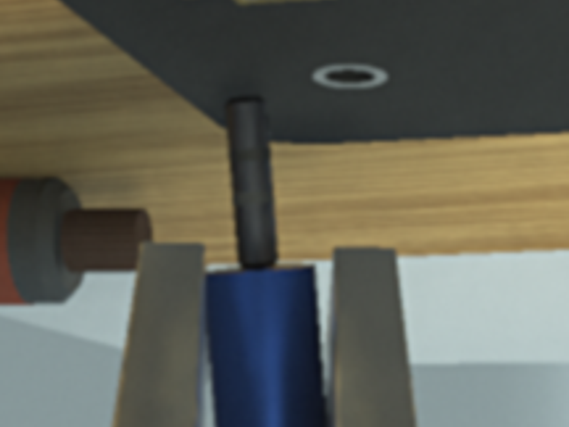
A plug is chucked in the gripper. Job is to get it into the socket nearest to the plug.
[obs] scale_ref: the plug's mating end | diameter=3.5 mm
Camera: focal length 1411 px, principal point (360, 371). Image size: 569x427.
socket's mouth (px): (349, 76)
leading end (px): (245, 97)
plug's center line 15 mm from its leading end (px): (259, 280)
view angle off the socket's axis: 73°
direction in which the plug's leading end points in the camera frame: [-0.07, -0.99, -0.13]
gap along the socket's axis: 2 mm
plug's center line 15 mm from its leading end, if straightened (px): (241, 278)
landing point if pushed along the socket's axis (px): (245, 76)
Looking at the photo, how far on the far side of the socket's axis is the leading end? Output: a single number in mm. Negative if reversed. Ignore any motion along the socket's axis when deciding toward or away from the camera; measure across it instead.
1
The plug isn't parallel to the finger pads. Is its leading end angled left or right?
left
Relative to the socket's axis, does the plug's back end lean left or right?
right
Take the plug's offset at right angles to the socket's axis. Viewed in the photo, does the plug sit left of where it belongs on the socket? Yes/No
Yes
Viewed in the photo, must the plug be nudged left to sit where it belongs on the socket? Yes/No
No
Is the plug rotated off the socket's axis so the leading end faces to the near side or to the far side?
near side
